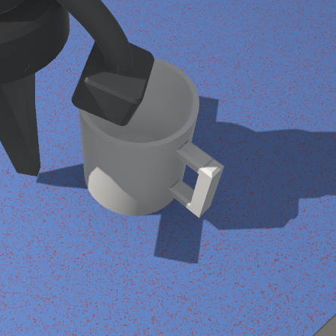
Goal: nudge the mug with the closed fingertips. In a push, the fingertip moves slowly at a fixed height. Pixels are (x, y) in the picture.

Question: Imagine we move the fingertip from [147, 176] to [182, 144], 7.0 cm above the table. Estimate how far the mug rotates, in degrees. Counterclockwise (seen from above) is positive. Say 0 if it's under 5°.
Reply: 25
